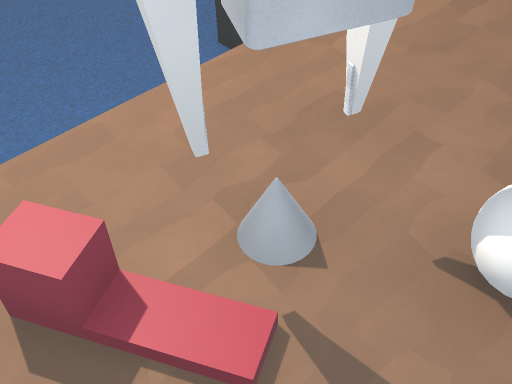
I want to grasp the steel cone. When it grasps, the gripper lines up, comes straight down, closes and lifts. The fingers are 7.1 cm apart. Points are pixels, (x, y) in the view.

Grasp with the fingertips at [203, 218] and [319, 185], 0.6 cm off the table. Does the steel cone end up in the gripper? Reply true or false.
false
